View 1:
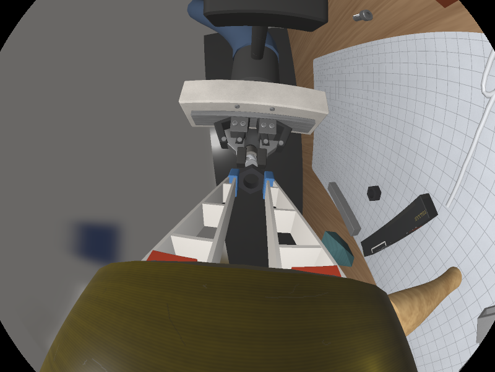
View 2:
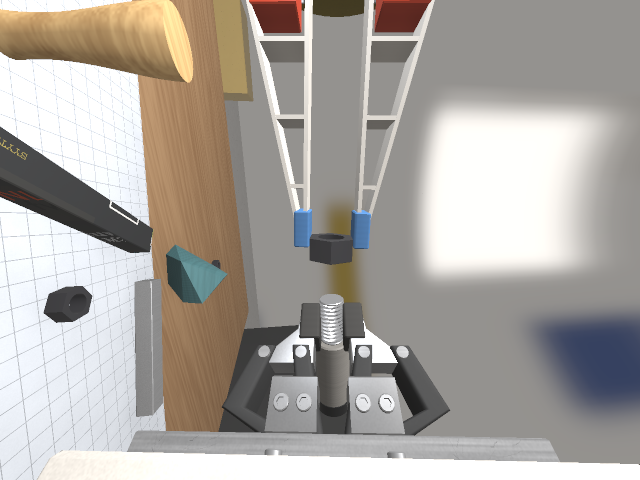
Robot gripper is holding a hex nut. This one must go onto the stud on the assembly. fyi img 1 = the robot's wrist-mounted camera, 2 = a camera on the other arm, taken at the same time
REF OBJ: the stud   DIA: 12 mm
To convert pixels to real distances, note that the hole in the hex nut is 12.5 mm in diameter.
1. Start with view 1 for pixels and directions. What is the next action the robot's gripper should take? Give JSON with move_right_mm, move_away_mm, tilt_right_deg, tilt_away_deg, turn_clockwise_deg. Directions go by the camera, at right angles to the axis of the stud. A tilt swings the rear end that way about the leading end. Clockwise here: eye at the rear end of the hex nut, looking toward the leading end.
{"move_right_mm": 0.4, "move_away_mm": -3.5, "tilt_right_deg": 3, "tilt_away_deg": 0, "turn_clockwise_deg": 0}
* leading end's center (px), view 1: (251, 176)
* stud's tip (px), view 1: (251, 165)
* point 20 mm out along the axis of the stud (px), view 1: (251, 172)
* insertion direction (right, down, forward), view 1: [0.00, -0.41, 0.91]
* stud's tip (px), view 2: (331, 298)
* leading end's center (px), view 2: (330, 258)
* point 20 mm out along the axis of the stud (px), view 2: (330, 258)
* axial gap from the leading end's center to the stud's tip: 1.91 cm
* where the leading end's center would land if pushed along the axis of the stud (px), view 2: (331, 295)
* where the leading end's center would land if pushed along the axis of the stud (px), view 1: (251, 169)
